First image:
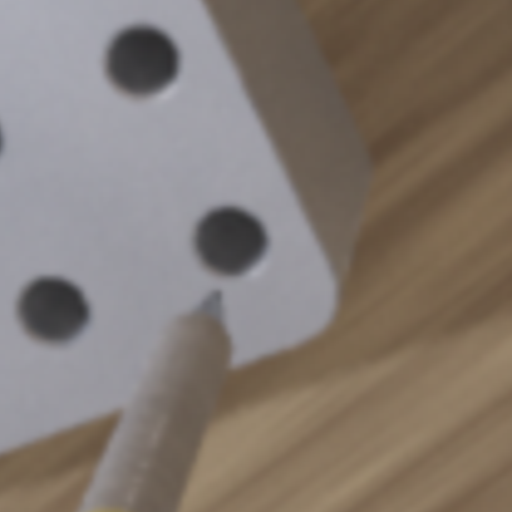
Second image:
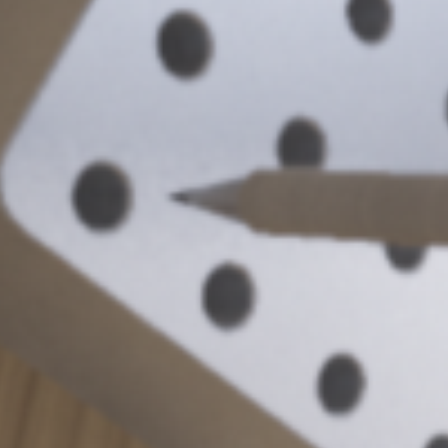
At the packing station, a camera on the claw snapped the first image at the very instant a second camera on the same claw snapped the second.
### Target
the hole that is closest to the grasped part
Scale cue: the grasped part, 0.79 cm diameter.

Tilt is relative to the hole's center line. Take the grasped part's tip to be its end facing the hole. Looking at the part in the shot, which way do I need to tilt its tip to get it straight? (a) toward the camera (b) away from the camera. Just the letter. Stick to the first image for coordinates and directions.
a
